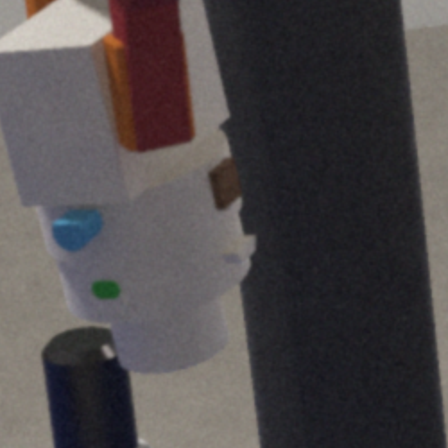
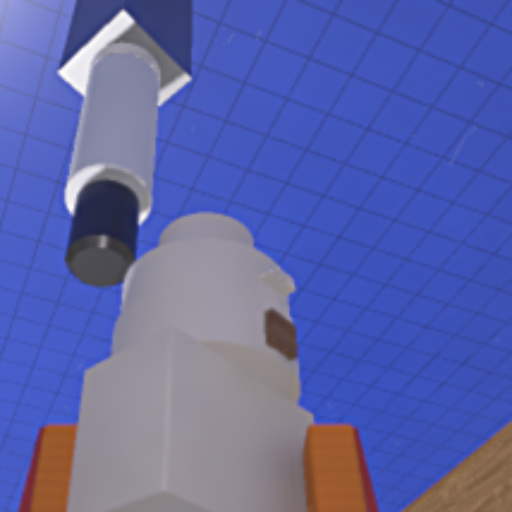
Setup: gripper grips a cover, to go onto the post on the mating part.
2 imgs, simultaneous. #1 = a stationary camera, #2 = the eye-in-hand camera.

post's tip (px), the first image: [82, 339]
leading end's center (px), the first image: [174, 348]
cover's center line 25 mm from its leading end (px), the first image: [145, 233]
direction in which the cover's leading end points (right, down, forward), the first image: [0.23, 0.94, 0.26]
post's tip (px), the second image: [99, 267]
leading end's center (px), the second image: [206, 245]
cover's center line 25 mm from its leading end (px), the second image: [204, 332]
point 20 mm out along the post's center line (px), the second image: [91, 327]
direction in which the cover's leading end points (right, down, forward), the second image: [0.02, -0.80, 0.60]
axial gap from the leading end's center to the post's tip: 4.2 mm
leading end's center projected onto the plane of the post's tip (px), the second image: [206, 233]
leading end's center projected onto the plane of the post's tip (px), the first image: [177, 368]

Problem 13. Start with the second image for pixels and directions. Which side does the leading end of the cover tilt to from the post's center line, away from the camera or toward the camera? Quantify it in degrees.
toward, 7°

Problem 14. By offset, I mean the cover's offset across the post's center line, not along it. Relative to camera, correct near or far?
Far

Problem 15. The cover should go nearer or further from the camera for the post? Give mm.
Further, 13.5 mm.

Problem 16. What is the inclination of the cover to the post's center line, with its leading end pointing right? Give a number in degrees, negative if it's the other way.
0

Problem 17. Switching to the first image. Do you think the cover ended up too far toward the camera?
Yes
